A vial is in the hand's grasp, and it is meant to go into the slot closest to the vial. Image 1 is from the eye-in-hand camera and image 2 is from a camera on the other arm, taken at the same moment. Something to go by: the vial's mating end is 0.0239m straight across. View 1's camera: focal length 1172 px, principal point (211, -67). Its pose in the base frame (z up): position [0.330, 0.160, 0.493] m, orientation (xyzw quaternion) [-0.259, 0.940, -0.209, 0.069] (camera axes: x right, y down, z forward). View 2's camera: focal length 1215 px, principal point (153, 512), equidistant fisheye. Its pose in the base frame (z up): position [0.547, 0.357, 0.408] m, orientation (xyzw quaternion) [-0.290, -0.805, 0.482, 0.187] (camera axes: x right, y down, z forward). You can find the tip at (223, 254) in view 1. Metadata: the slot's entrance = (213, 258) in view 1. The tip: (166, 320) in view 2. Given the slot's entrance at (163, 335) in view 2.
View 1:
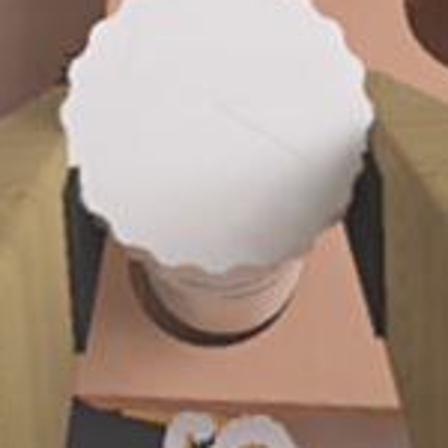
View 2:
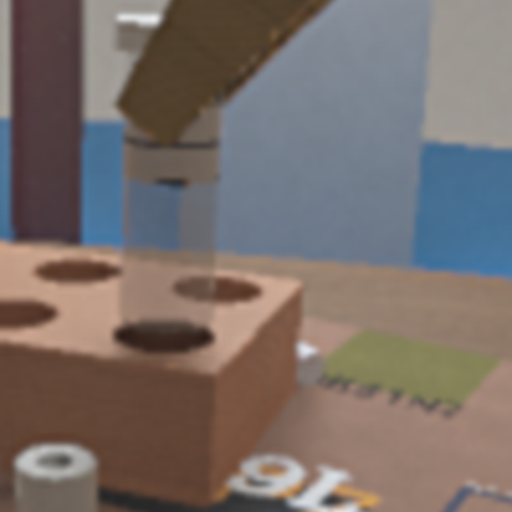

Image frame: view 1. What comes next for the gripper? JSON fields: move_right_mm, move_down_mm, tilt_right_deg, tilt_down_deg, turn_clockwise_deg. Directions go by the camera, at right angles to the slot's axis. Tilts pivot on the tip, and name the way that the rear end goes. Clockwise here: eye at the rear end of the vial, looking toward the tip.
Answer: {"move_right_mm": -1.7, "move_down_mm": 0.0, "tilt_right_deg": 0, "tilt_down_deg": 0, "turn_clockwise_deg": 0}
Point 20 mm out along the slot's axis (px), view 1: (210, 233)
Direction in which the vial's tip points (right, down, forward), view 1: [0.02, 0.42, 0.91]
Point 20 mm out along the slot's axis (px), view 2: (165, 261)
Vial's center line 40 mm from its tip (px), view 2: (171, 169)
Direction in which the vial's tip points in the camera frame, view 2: [-0.03, 0.88, 0.47]
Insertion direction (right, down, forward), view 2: [-0.02, 0.89, 0.46]
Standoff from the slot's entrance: 3.7 mm
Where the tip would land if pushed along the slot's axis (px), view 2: (165, 333)
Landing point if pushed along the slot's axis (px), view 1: (224, 258)
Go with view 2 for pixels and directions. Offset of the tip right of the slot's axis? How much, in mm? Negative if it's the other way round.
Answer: 0.5
